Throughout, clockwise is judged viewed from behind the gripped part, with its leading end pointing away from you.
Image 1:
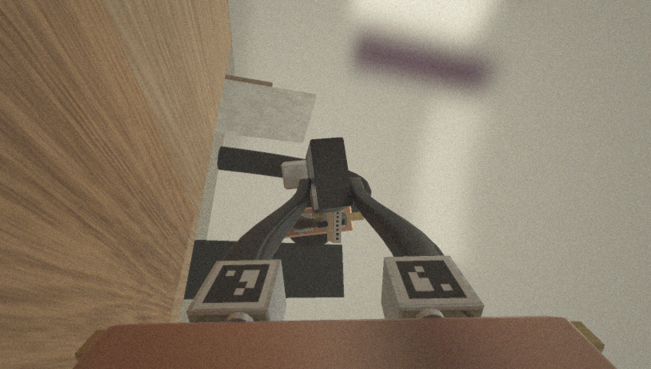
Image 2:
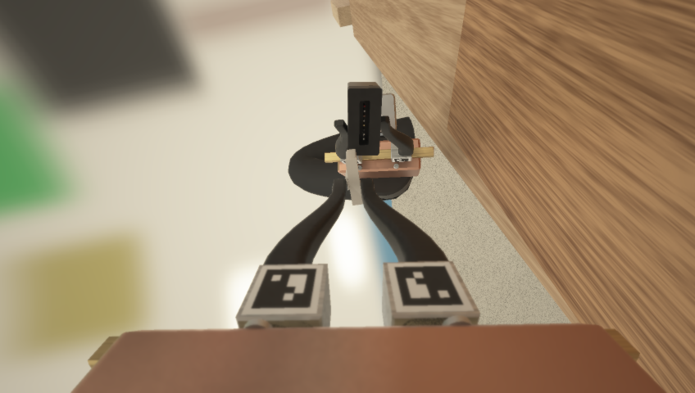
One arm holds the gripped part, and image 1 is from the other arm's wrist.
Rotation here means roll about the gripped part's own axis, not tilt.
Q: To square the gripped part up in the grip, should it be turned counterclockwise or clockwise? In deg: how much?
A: Clockwise, 7°
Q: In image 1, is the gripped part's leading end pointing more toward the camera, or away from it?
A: Toward
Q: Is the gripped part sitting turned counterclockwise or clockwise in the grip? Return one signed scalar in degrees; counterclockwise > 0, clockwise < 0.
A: 7
